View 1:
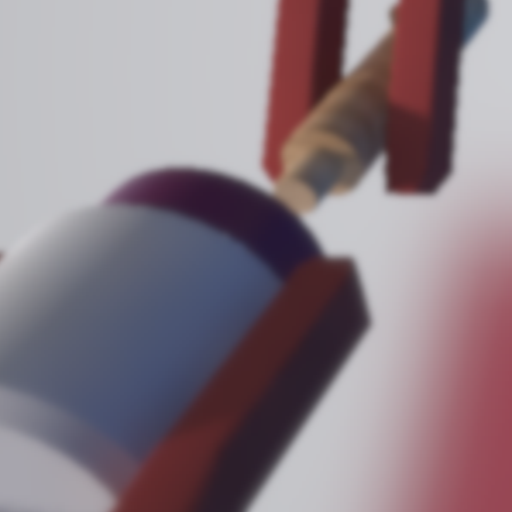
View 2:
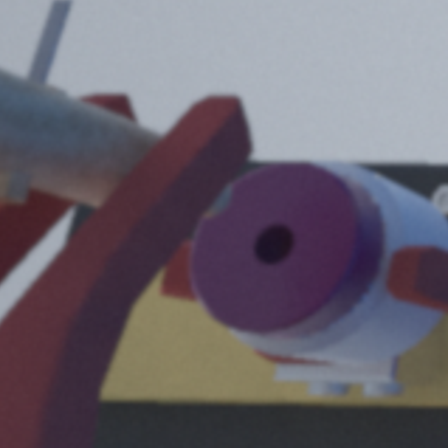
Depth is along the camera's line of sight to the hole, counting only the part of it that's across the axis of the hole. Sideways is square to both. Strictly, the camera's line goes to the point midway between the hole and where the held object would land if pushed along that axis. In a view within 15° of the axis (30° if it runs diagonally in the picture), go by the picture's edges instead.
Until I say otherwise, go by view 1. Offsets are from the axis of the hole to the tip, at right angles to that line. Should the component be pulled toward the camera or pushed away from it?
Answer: pulled
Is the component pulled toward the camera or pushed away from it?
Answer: pushed
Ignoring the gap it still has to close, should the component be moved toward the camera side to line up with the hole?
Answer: Yes
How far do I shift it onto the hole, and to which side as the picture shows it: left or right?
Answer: 1 mm to the left
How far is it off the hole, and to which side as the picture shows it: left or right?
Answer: 1 mm to the right
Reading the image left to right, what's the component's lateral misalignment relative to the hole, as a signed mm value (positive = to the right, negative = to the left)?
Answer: +1 mm
